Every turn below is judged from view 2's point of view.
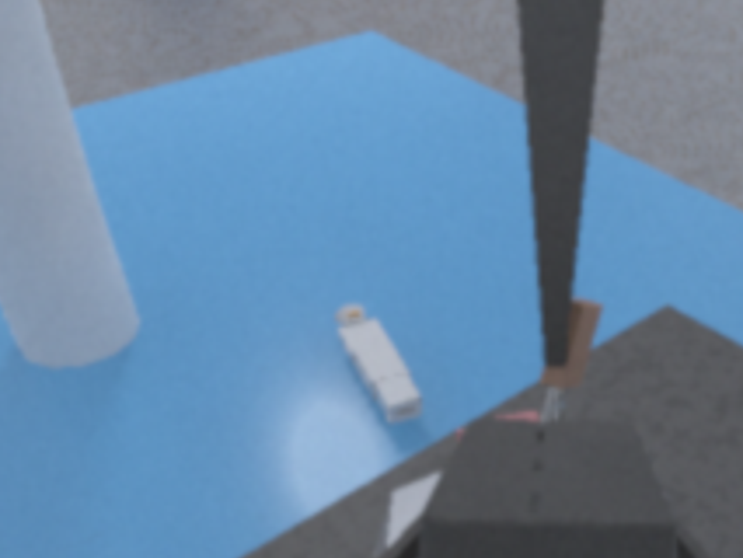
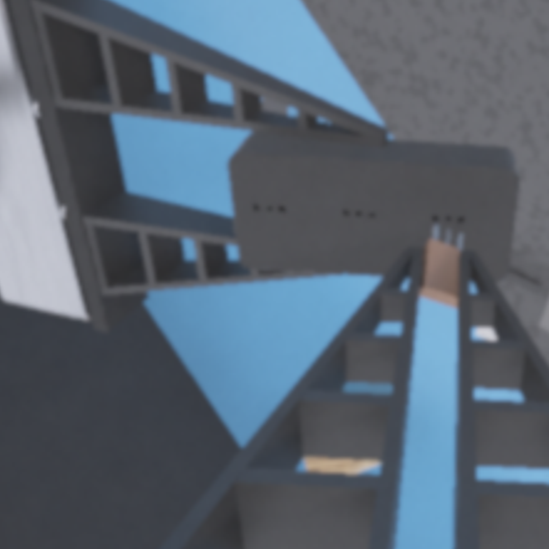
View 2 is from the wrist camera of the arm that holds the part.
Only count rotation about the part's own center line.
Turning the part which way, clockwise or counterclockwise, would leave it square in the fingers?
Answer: counterclockwise
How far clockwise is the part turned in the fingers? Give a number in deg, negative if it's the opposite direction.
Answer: 21
